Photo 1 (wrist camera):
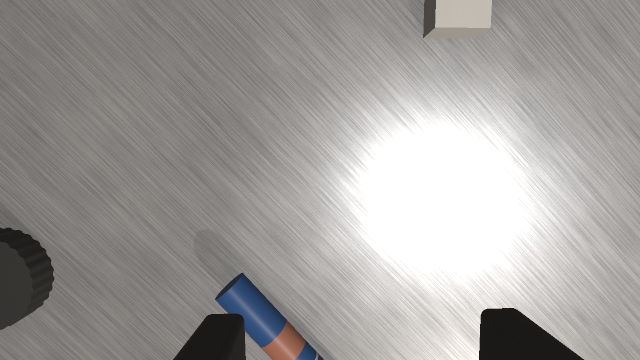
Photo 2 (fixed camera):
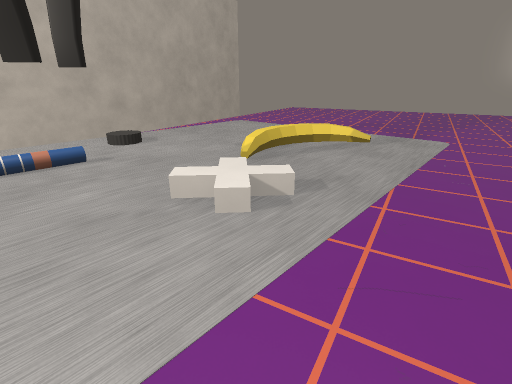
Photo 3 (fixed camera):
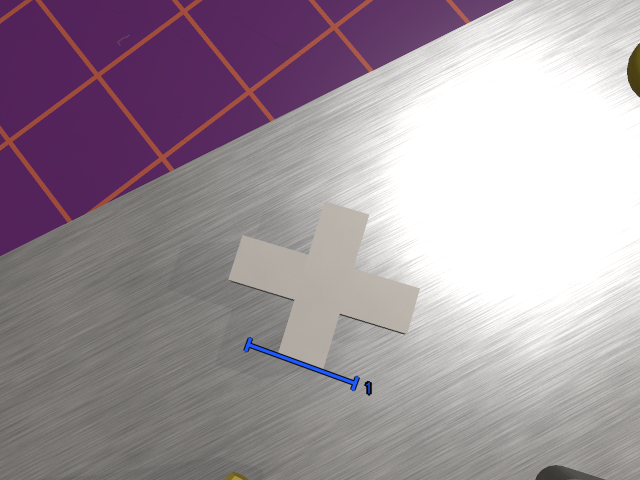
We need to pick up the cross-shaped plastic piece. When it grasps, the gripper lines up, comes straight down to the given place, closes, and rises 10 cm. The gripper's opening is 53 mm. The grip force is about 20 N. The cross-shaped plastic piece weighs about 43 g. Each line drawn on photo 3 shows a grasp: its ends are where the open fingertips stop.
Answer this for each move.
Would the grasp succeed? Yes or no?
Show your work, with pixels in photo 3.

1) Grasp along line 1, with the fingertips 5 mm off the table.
Open fingertips: (248, 344) and (355, 383)
Way in: clear.
The fingers overlap it by 11 mm from their tips.
Width at the pads: 21 mm
Once gripped, the pads press on it head-on.
Weight: about 43 g
Center of mass: (324, 285), 34 mm horizontally from the middle of where it's gripped
The pads can hold that.
Answer: Yes
